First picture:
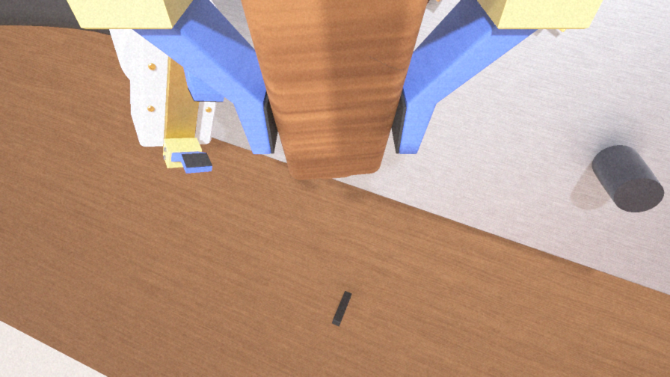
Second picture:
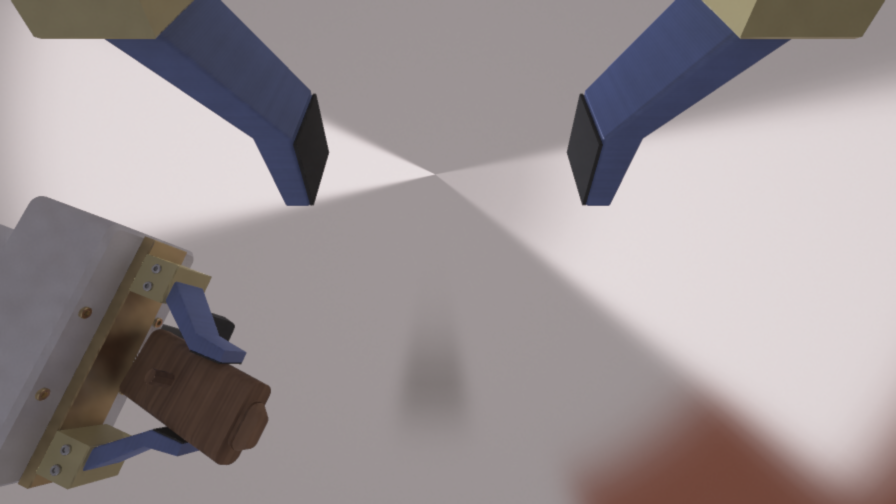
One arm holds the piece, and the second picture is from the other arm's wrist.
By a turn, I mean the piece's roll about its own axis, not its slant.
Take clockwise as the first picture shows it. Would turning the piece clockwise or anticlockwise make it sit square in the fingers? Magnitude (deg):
clockwise, 6 deg

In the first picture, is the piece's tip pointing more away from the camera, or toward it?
away

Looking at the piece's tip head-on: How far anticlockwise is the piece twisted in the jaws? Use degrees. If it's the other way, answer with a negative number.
-6

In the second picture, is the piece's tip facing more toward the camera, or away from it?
toward

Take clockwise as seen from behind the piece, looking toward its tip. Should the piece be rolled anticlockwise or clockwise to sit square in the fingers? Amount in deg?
clockwise, 6 deg
